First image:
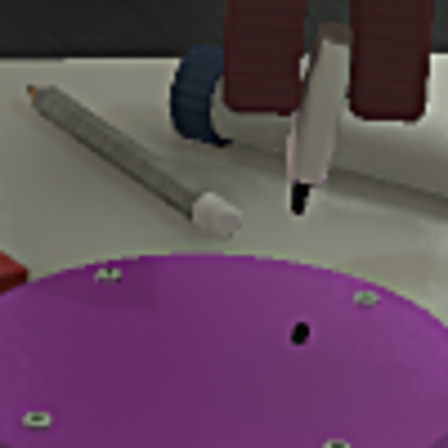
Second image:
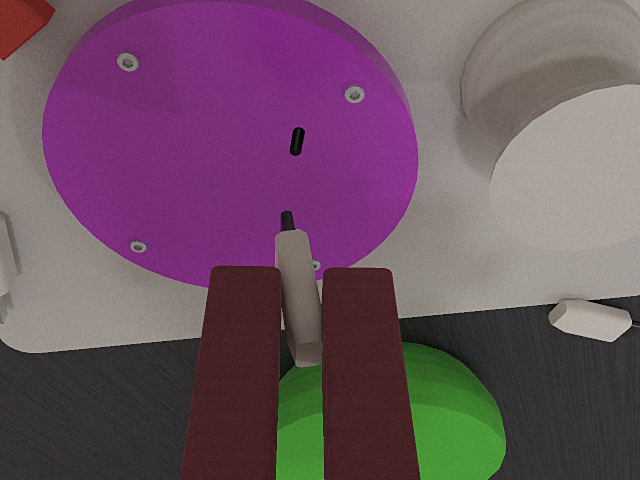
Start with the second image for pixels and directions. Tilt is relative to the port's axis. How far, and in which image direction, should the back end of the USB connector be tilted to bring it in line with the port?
9° to the left

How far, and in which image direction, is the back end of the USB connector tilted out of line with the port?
9° to the right

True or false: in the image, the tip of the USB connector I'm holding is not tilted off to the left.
False

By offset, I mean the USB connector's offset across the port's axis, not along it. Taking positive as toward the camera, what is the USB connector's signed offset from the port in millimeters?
-1.5 mm

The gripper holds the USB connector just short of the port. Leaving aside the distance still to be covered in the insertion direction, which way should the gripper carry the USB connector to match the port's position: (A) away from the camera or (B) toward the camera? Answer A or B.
B

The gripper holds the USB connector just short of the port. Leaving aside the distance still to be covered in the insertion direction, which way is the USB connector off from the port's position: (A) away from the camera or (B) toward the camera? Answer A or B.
A

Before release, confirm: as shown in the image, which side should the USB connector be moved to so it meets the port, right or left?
Right

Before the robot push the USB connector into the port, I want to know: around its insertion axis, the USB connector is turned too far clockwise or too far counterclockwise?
Too far counterclockwise

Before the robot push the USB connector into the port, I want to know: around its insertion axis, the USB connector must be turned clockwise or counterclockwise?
Clockwise

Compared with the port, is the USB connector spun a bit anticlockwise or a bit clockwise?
anticlockwise

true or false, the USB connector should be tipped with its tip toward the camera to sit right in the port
false

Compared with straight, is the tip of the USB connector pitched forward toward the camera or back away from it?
The tip is pitched forward toward the camera.

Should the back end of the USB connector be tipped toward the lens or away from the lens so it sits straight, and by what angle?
Toward the lens, 5°
